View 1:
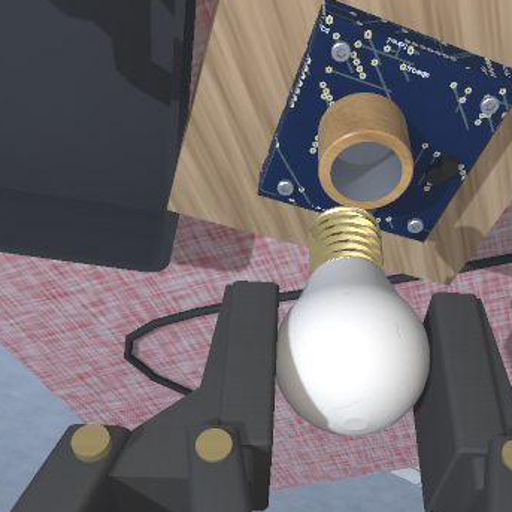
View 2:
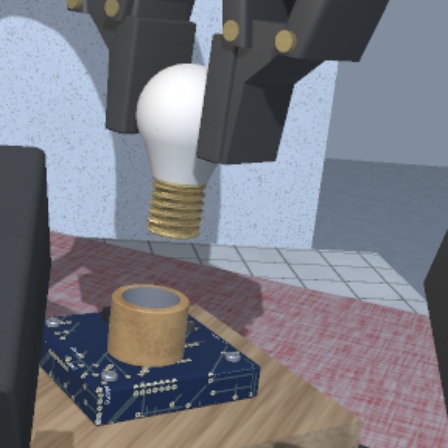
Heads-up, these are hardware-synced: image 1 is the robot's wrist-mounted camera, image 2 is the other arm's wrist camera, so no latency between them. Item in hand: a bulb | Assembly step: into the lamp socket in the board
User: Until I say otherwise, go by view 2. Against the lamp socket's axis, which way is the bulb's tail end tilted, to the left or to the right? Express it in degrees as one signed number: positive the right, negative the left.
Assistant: 1.3
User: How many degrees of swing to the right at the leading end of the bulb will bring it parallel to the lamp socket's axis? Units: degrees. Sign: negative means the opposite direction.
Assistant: 1.3
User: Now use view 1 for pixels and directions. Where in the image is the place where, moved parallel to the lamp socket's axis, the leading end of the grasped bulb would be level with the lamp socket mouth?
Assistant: [341, 171]
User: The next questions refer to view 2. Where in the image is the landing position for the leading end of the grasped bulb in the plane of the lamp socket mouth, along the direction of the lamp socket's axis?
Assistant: [165, 304]
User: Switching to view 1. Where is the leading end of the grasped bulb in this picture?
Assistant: [344, 231]
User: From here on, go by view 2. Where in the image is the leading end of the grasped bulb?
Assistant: [173, 231]
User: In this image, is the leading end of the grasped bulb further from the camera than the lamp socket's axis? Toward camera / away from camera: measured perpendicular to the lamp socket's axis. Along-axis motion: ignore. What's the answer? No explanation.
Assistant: No
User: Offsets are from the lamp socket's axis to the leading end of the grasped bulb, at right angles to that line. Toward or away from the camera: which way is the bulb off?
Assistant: Toward the camera
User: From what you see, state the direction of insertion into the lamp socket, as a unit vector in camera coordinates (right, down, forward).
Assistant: [-0.11, 0.96, 0.26]
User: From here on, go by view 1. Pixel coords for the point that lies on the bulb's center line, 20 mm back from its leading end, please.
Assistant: [348, 311]
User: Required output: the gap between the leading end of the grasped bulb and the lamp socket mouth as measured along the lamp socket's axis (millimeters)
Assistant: 19.5
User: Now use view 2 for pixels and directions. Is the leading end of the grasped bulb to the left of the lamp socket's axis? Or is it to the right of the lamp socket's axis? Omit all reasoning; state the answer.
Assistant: Right
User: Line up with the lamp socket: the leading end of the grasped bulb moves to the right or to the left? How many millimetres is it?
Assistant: 3.9 mm left
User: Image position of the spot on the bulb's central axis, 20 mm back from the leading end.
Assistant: [183, 154]
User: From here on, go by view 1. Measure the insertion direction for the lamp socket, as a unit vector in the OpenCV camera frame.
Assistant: [-0.02, -0.74, 0.67]
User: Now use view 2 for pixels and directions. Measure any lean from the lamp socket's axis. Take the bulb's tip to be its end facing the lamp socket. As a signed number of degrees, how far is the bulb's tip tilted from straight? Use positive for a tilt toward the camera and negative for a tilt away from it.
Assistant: +1.7°
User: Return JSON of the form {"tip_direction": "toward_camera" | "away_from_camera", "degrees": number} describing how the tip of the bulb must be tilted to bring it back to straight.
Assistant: {"tip_direction": "away_from_camera", "degrees": 1.7}
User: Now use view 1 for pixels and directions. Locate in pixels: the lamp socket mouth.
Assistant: [366, 173]
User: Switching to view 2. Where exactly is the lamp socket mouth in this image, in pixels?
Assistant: [151, 297]
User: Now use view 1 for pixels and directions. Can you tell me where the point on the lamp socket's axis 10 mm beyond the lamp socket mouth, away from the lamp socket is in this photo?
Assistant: [369, 202]
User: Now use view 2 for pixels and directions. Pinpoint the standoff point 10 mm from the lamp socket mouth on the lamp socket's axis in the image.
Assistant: [154, 261]
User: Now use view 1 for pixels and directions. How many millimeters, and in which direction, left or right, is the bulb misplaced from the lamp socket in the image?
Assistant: 5.3 mm, left
